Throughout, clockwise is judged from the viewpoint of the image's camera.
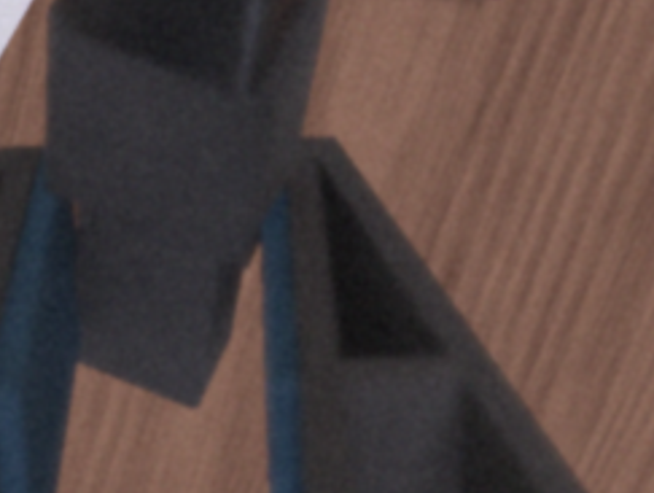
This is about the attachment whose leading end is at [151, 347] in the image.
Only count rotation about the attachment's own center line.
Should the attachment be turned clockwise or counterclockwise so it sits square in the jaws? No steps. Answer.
Counterclockwise
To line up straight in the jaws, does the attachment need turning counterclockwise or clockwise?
Counterclockwise
